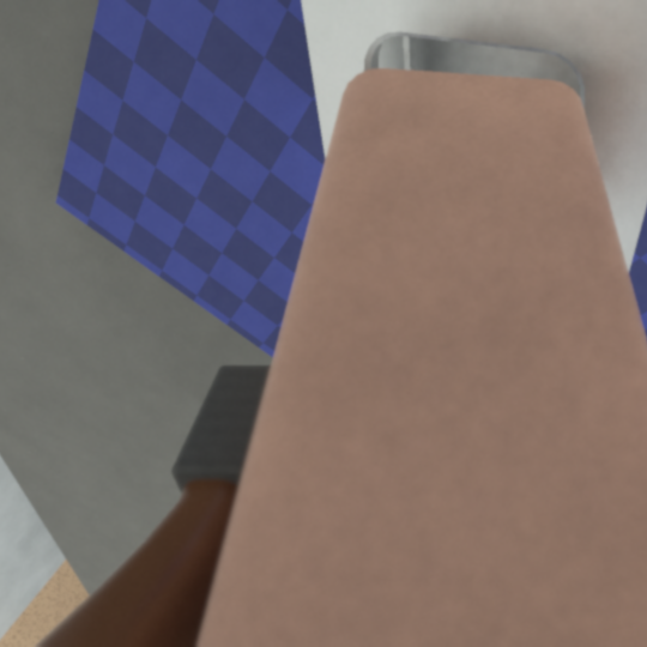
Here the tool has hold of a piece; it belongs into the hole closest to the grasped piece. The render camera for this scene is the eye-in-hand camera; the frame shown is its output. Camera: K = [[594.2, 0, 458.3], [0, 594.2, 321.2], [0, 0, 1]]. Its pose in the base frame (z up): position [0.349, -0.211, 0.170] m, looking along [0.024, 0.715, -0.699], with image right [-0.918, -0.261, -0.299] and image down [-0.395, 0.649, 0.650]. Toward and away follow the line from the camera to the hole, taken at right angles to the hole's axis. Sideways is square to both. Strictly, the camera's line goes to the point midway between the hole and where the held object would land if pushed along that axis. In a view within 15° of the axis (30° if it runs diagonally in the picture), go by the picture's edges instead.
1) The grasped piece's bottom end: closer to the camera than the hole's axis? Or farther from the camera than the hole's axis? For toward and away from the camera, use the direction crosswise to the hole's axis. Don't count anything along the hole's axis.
closer

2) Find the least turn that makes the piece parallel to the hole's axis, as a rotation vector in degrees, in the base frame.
[1, 18, 0]

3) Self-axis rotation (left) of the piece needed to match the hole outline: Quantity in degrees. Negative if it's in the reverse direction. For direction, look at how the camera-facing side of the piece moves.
4.0

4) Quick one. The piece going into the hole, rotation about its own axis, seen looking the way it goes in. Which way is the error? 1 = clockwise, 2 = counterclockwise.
1

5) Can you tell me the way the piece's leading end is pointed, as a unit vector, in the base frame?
[0.31, -0.01, -0.95]

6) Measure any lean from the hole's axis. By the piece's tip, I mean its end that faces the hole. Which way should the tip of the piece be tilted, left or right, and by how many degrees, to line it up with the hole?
Right, 17.9 degrees

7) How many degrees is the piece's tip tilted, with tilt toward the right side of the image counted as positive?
-17.9°

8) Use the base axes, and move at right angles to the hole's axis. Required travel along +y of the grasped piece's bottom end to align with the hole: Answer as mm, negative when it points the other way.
1.6

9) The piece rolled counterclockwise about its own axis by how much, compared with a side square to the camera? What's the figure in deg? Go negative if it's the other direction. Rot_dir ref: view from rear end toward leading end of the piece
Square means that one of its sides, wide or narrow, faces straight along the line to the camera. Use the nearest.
-3.9

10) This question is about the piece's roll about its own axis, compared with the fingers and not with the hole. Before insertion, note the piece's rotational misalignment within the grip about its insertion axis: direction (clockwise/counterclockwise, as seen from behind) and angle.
Clockwise, 4.0°

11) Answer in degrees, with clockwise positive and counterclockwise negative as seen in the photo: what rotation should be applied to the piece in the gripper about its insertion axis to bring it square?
-4.0°

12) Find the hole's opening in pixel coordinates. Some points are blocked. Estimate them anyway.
(468, 152)

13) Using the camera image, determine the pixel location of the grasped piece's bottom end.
(458, 181)

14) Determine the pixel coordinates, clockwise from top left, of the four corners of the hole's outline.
(365, 33), (585, 60), (555, 253), (381, 220)

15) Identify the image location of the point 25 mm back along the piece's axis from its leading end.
(458, 273)

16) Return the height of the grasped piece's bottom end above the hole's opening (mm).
13.6

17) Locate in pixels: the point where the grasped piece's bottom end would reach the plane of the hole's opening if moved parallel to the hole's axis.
(478, 148)

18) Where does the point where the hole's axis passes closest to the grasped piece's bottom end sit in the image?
(447, 184)

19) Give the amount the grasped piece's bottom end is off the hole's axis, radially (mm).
2.4
